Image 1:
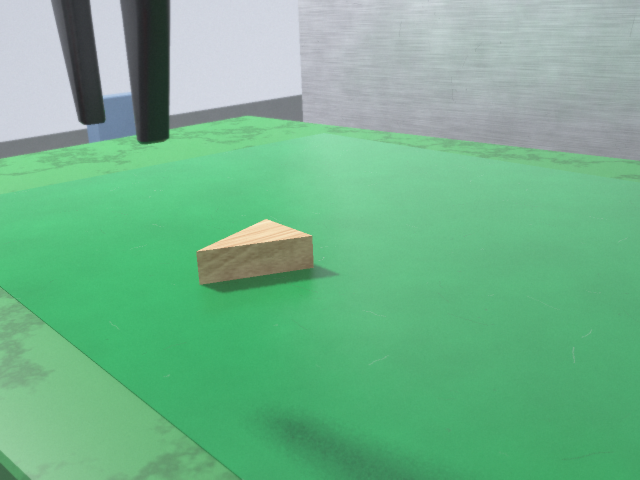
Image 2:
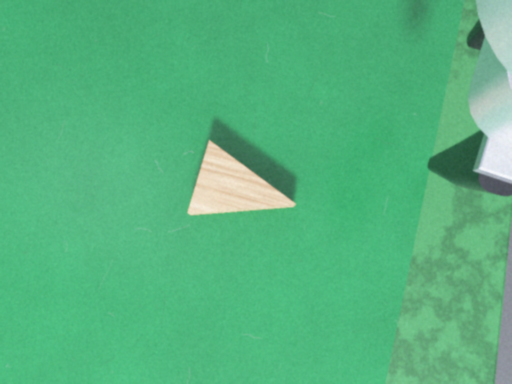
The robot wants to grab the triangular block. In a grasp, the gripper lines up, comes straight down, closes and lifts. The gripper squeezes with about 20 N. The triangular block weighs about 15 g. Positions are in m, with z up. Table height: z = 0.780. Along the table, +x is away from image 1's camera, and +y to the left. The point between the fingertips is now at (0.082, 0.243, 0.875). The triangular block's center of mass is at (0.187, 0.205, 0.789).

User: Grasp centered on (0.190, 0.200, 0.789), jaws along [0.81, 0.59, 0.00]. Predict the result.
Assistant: It's held firmly, and lifts cleanly.
